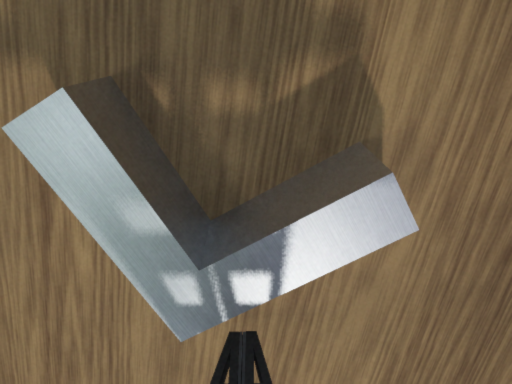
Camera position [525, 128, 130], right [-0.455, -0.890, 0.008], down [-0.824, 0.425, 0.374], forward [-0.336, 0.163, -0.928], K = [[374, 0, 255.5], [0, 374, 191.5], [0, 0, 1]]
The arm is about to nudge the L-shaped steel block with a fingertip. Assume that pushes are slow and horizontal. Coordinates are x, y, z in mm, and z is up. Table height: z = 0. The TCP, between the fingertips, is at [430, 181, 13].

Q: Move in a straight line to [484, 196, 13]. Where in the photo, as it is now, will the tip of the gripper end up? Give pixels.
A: [135, 246]

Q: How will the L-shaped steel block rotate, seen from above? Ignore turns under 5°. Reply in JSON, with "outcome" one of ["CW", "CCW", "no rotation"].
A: {"outcome": "CW"}
